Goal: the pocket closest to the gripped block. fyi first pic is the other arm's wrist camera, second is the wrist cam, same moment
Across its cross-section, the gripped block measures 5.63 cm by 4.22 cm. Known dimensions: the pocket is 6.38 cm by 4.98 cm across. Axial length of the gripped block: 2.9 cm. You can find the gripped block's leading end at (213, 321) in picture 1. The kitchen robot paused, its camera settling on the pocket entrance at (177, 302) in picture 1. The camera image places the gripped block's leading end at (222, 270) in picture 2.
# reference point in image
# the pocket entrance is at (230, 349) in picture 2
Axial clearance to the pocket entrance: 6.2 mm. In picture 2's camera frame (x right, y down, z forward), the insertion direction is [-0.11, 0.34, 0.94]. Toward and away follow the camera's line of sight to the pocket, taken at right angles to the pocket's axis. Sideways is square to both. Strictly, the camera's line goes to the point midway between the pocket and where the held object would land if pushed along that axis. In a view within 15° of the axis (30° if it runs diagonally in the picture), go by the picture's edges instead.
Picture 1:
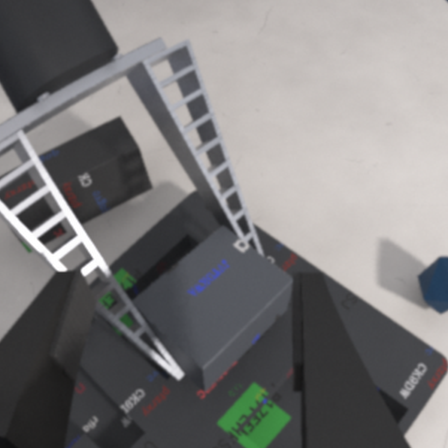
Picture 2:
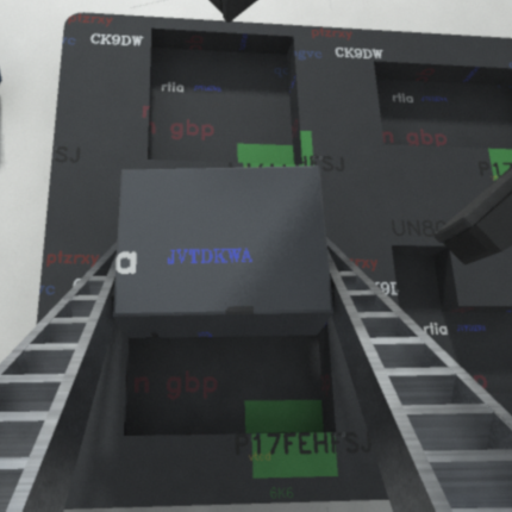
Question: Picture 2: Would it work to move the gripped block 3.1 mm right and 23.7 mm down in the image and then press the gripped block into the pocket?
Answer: No. Swing the gripped block's rear end 7.0° right and 3.3° down in the image, pivoting on its leading end. Then make that move, and push it straight in.
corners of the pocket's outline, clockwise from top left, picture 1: (100, 315), (187, 233), (257, 286), (167, 380)
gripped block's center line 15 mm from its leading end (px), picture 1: (213, 306)
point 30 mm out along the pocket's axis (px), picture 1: (164, 272)
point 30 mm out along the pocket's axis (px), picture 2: (244, 334)
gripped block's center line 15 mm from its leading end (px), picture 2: (222, 254)
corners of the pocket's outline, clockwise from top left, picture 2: (129, 270), (323, 272), (336, 432), (123, 436)
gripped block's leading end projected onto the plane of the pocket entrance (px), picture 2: (220, 274)
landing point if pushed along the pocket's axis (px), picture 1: (215, 326)
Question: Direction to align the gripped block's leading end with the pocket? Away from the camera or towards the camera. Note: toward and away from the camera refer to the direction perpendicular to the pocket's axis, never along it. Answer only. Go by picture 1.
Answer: away
